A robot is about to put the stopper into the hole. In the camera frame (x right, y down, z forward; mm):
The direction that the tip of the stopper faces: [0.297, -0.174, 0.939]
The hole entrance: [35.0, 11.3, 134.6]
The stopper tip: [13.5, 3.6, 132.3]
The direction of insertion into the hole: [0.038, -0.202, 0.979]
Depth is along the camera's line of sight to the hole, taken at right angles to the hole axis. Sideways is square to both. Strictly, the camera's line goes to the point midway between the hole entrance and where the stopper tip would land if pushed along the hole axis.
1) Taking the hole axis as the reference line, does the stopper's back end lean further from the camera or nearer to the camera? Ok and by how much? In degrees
8.6° nearer
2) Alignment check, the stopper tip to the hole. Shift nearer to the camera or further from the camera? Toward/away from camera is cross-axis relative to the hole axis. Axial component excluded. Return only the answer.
further
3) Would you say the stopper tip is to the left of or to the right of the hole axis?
left
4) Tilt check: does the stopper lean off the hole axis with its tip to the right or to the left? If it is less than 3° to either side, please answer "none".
right
